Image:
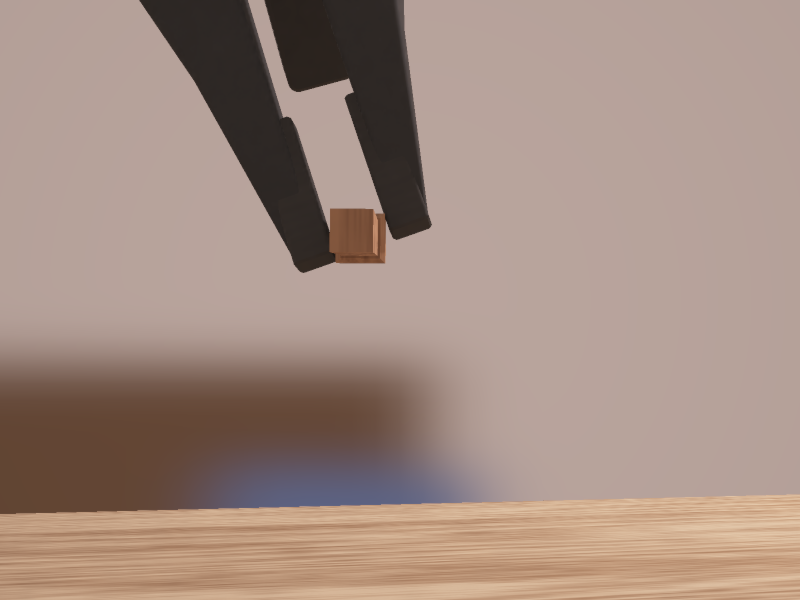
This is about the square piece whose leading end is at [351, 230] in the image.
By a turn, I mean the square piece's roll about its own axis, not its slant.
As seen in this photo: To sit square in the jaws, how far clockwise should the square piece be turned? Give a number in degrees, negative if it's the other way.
-20
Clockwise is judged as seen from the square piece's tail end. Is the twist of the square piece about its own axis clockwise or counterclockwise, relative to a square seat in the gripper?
Counterclockwise
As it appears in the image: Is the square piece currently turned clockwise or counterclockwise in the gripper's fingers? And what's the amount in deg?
Clockwise, 20 degrees
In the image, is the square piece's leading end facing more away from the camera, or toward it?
Toward
